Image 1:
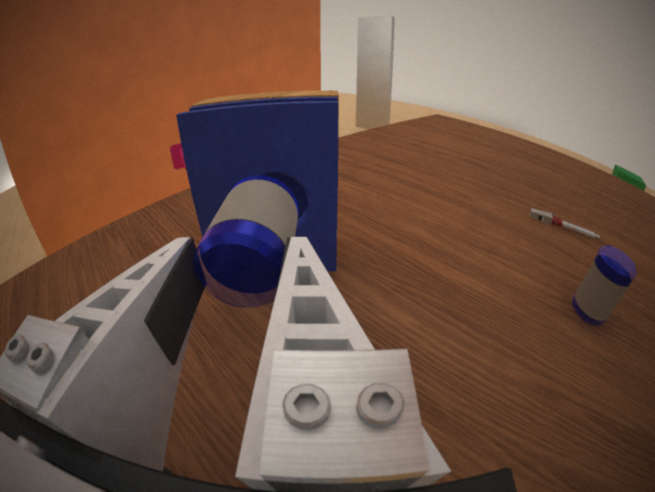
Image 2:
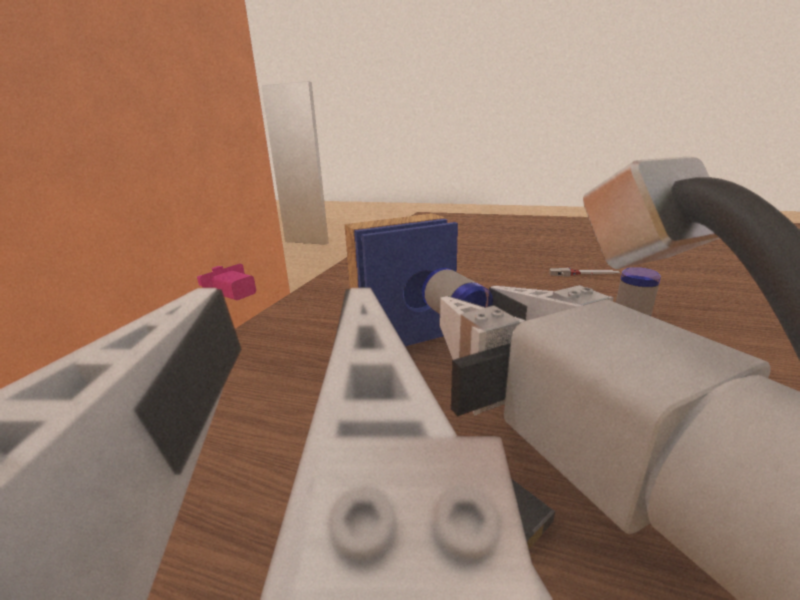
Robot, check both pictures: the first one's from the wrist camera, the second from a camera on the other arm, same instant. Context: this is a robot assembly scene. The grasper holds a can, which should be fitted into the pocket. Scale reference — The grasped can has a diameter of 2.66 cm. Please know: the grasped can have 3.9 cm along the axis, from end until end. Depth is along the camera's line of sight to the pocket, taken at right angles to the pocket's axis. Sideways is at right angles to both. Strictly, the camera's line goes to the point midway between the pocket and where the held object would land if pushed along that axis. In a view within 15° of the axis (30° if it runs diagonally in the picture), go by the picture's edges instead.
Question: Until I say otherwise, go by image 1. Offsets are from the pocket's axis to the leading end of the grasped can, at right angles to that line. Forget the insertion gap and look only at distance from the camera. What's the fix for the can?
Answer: Move it away from the camera.
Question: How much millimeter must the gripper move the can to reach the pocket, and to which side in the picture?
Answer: 4.9 mm to the right
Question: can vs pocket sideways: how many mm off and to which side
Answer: 4.9 mm, left
